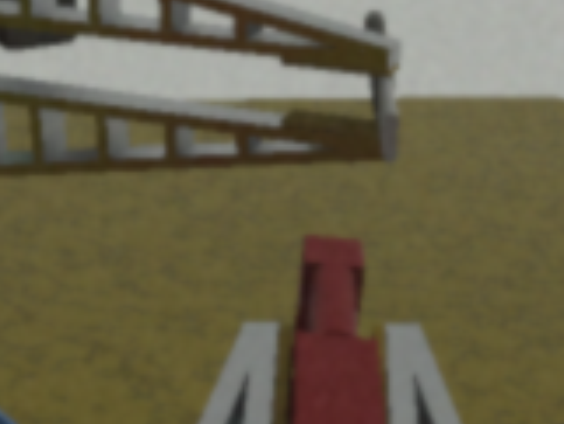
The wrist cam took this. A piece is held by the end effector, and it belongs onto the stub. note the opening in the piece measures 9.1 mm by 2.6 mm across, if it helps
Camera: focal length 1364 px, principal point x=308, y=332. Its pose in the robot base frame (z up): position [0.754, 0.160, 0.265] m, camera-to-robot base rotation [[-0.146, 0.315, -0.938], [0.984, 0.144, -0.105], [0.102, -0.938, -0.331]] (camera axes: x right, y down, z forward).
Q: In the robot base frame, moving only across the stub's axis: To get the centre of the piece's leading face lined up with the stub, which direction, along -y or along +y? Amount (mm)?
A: 11.2 mm +y

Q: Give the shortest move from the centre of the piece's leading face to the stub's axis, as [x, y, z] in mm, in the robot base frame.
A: [-1.6, 11.2, 1.4]

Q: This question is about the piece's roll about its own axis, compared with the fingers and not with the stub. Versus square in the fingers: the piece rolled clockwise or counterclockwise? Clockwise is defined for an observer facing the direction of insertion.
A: Clockwise

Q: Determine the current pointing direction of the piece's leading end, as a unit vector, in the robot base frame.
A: [-0.98, -0.16, 0.13]

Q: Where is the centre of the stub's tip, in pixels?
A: x=391, y=138

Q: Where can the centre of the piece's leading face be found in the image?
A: x=327, y=285

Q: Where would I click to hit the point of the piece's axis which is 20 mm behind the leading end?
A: x=329, y=356

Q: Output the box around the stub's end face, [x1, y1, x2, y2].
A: [383, 113, 398, 162]

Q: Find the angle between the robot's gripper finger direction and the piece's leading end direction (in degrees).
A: 7.2

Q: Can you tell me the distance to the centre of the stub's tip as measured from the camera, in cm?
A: 23.5 cm

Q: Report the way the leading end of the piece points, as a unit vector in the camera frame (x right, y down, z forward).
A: [0.00, -0.45, 0.89]

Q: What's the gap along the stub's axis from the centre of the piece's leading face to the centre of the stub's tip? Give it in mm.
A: 59.1 mm

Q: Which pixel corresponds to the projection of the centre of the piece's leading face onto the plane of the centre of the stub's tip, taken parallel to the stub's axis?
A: x=323, y=139

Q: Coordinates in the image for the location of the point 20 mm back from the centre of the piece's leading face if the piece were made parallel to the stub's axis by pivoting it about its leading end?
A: x=329, y=356
